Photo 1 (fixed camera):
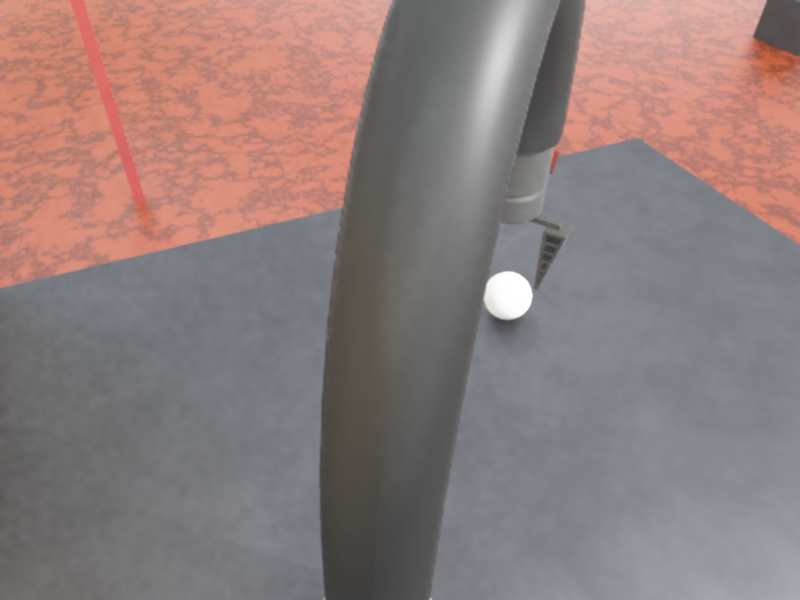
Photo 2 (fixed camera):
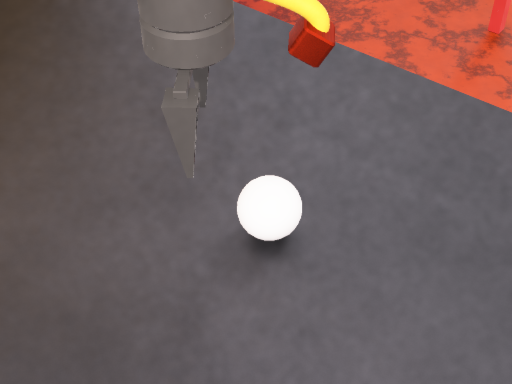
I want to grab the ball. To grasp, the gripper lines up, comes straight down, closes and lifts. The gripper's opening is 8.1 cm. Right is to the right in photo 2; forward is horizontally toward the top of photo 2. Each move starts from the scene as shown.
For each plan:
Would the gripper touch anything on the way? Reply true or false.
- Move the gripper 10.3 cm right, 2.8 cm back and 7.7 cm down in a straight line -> false
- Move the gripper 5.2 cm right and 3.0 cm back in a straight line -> false
